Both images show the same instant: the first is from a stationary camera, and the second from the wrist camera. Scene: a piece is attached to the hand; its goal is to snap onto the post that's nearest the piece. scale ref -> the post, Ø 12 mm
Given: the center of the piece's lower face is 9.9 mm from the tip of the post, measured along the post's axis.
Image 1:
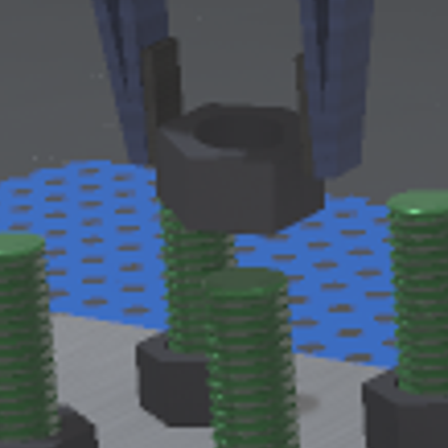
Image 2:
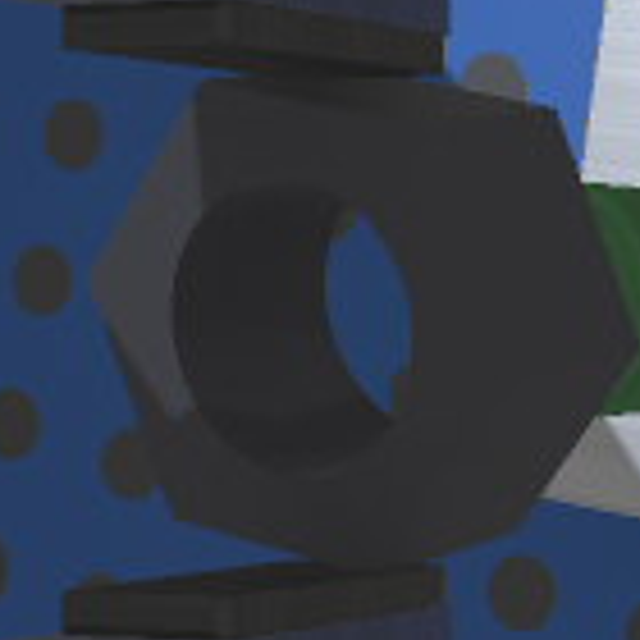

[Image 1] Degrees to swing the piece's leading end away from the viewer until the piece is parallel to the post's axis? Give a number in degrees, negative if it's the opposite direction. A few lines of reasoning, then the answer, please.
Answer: If it were straight, the piece would be seen about 76° from end-on
It's seen about 66° from end-on
Its rear end leans 76 - 66 = 10° toward the viewer, so its leading end points away from the viewer
Answer: -10
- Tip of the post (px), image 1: (244, 278)
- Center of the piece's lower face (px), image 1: (240, 204)
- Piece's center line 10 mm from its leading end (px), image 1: (240, 133)
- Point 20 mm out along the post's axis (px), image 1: (234, 129)
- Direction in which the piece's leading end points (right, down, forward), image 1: [0.02, 0.97, 0.24]
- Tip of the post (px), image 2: (541, 299)
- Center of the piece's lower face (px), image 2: (437, 297)
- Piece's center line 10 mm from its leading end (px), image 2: (292, 328)
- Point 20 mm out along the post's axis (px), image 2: (308, 295)
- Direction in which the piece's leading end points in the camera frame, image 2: [0.43, -0.13, 0.89]
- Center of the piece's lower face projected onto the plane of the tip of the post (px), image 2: (544, 299)
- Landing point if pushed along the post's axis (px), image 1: (245, 277)
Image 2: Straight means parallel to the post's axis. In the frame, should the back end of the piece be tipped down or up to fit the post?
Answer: up
